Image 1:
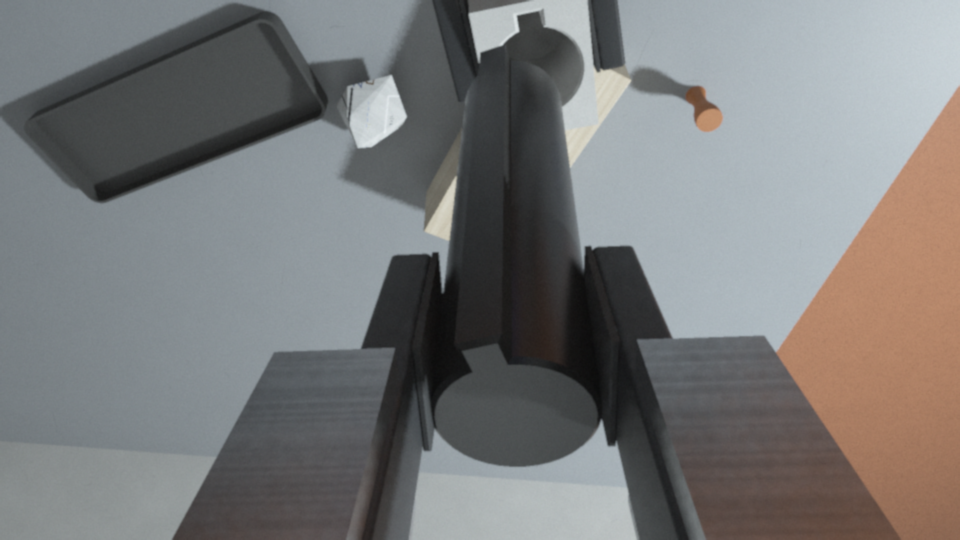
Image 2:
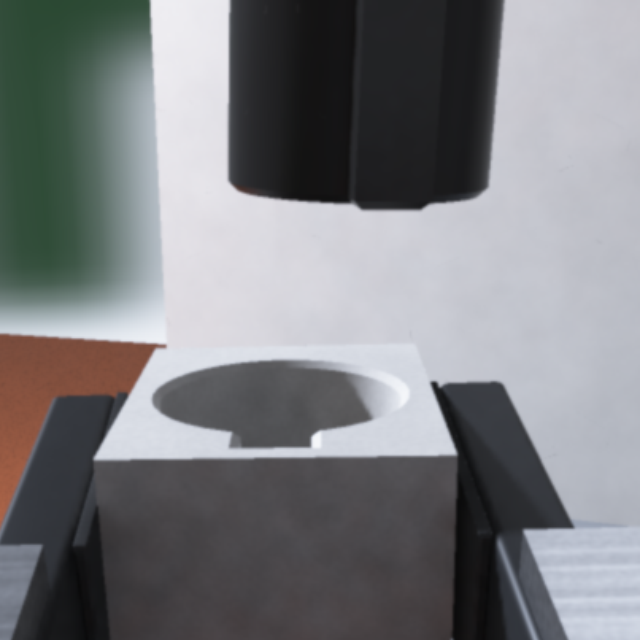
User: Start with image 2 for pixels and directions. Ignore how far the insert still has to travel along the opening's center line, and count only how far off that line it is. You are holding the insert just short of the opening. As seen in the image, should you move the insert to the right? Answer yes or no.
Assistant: No

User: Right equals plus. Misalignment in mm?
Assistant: 10 mm

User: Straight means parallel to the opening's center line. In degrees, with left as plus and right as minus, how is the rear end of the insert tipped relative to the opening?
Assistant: -3°

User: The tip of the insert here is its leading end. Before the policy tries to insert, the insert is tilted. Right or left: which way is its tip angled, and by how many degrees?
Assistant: Left, 3 degrees

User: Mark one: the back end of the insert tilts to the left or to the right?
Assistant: right

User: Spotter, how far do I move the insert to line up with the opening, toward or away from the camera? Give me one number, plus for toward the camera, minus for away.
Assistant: -1 mm

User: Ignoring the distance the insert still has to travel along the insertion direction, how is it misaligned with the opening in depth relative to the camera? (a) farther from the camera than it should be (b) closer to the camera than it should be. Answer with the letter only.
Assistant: b

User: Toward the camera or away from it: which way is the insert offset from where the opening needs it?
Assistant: Toward
